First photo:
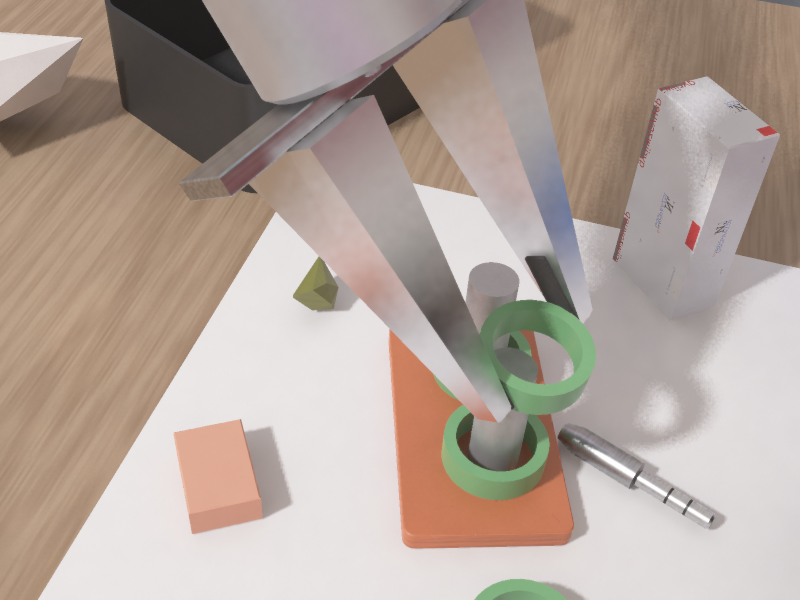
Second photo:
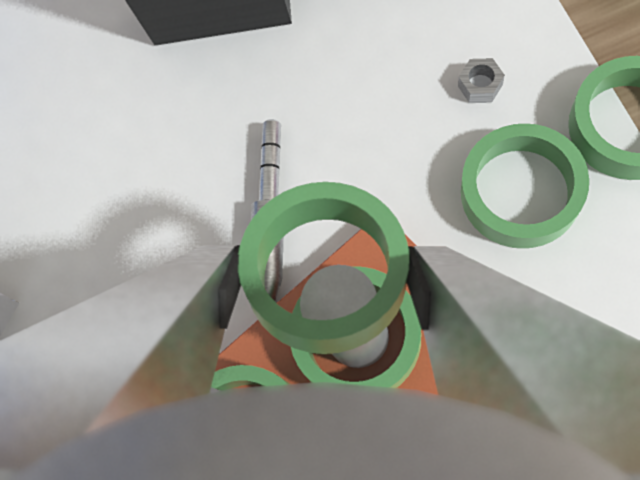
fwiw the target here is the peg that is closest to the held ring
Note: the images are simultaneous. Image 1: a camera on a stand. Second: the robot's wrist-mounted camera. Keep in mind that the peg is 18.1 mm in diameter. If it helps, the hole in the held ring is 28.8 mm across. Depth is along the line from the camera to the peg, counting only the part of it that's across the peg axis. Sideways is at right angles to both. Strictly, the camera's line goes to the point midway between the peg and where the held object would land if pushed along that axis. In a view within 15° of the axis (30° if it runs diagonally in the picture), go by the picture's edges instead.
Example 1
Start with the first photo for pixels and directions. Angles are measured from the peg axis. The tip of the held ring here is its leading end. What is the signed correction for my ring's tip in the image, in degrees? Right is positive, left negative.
5°
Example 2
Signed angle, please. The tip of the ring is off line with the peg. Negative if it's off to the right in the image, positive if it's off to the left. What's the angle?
5°
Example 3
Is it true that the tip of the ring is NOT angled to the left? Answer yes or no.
no
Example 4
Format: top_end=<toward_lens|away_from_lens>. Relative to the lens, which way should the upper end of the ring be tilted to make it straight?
top_end=away_from_lens
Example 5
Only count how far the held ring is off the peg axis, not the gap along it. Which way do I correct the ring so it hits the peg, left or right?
left
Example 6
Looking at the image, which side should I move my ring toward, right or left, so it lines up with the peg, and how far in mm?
Left, 6.3 mm
